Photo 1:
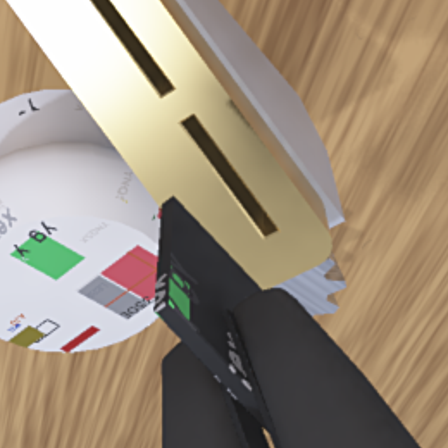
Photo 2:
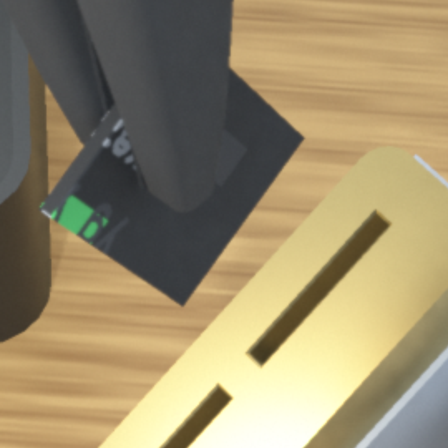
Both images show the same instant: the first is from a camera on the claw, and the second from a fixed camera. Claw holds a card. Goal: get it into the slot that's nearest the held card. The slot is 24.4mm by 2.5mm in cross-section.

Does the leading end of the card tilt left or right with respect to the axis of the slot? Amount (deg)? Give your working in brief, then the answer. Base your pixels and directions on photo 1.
Leading end at x=227, y=262
30 mm back along its center line: x=239, y=381
If it were straight, that would be at x=222, y=389
The difference has a component of 17.4 px right
At about 10.09 px/mm, that's 17.4 / 10.09 = 1.7 mm
Its tail end leans asin(1.7 / 30) = 3° that way, so its leading end points left
So: 3° left
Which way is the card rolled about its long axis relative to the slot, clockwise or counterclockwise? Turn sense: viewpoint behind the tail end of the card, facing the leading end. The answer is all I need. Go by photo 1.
counterclockwise
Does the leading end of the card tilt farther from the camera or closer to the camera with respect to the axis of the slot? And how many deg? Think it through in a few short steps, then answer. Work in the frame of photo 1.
Leading end at x=227, y=262
30 mm back along its center line: x=239, y=381
If it were straight, that would be at x=222, y=389
The difference has a component of 10.1 px closer to the camera
At about 8.16 px/mm, that's 10.1 / 8.16 = 1.2 mm
Its tail end leans asin(1.2 / 30) = 2° that way, so its leading end points farther from the camera
So: 2° farther
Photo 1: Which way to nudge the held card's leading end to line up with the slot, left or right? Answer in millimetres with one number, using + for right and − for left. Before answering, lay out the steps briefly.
Leading end at x=227, y=262, slot at x=229, y=177
Gap along the axis ≈ 30.6 mm
Pushed straight in, it lands at x=230, y=181
Its miss has a component of 1.9 px right
Scale that way ≈ 6.26 px/mm
Offset = 1.9 / 6.26 = 0.3 mm
So: -0.3
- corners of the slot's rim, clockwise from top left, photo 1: x=180, y=123, x=193, y=115, x=278, y=231, x=264, y=237
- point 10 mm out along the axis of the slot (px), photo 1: x=228, y=199
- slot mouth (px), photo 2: x=318, y=289
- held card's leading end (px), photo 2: x=238, y=218
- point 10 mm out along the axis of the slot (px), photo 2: x=291, y=268
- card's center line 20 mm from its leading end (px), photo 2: x=163, y=158
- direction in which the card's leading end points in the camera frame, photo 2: [0.36, 0.24, 0.90]
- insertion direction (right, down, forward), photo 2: [0.32, 0.19, 0.93]
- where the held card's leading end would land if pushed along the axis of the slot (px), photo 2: x=323, y=285
